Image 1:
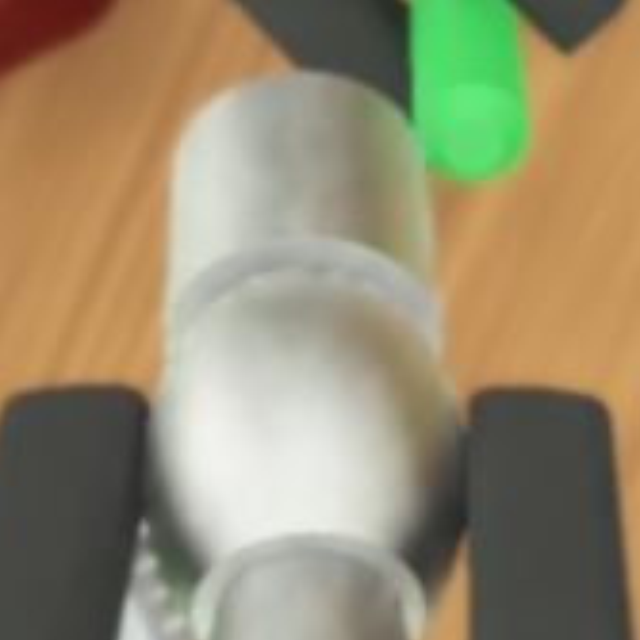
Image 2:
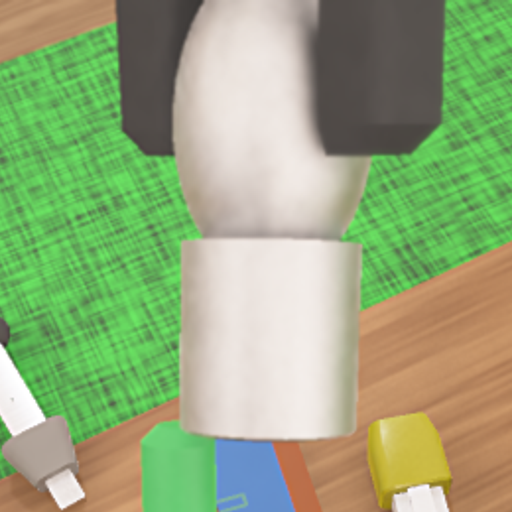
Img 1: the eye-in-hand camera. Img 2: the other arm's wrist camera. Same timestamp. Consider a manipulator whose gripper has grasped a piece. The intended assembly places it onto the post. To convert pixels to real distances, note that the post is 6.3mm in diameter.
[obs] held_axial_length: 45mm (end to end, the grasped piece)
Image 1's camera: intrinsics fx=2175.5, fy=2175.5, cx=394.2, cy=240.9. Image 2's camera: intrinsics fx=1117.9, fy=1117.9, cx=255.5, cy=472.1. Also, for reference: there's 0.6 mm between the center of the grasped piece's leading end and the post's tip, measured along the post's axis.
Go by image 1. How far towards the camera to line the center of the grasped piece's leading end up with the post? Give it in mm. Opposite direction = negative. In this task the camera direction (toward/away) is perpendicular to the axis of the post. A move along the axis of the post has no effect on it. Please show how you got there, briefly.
Image 1: leading end at [300, 173], post at [473, 146]
Image 2: leading end at [267, 430], post at [178, 424]
Let g be the gap along the axis, d the offset away from image 1's camera, and s the offset to the right in image 1
s ≈ -9.5 mm
In image 1 it looks 0.7 mm out along the axis: 0.54 g + 0.84 d + 0.06 s = 0.7
In image 2 it looks -0.6 mm out along the axis: 0.98 g + 0.12 d + 0.14 s = -0.6
Solving: g = 0.6 mm, d = 1.1 mm
So: 1.1
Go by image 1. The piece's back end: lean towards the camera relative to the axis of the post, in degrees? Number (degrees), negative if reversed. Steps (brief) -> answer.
If it were straight, the piece would be seen about 33° from end-on
It's seen about 36° from end-on
Its back end leans 36 - 33 = 3° away from the camera, so its leading end points towards the camera
So: -3
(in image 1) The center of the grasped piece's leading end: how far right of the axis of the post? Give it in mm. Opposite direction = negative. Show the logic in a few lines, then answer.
Leading end at [300, 173], post at [473, 146]
Gap along the axis ≈ 0.6 mm
Pushed straight on, it lands at [300, 167]
Its miss has a component of 172.9 px left
Scale that way ≈ 18.23 px/mm
Offset = 172.9 / 18.23 = 9.5 mm
So: -9.5
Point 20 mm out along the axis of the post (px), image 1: [489, 373]
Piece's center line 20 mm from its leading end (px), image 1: [304, 422]
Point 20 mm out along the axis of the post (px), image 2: [173, 177]
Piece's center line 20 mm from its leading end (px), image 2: [273, 167]
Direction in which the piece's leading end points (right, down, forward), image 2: [-0.02, 0.99, 0.16]
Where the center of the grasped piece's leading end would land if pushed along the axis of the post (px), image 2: [267, 438]
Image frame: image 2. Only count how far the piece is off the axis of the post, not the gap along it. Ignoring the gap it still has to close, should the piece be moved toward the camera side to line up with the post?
No
